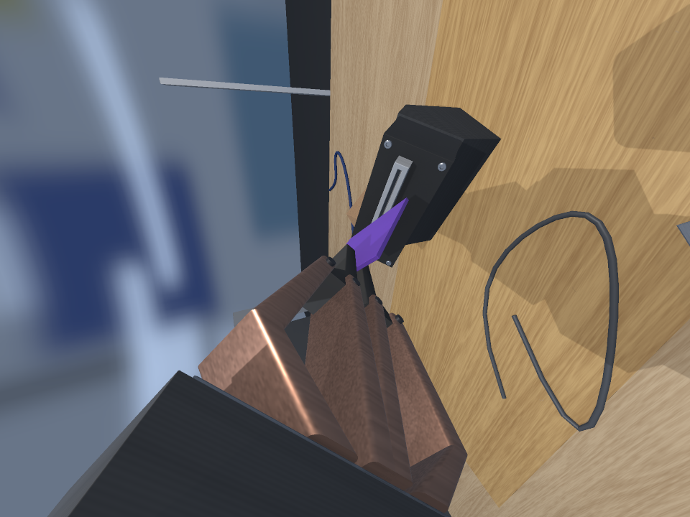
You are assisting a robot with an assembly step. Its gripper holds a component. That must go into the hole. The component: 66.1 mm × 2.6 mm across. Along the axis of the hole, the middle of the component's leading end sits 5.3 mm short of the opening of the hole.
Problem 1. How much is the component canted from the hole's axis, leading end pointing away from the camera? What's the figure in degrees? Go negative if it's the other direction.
8
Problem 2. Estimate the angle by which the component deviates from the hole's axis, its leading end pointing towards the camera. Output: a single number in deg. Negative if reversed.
-8
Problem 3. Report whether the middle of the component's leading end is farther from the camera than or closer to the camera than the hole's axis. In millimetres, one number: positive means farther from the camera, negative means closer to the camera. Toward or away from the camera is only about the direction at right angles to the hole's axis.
13
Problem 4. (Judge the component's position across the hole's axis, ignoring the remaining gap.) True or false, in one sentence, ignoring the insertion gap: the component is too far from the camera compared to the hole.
True, it is too far from the camera.
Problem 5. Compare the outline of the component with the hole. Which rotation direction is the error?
Clockwise
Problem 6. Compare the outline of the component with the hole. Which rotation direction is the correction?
Counterclockwise
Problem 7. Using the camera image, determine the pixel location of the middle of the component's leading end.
[376, 221]
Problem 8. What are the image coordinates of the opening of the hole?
[384, 206]
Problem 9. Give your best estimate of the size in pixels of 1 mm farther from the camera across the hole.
1.0
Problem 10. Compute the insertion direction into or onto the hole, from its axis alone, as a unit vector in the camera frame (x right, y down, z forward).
[0.41, -0.66, 0.63]
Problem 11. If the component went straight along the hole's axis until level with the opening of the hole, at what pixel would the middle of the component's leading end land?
[378, 217]
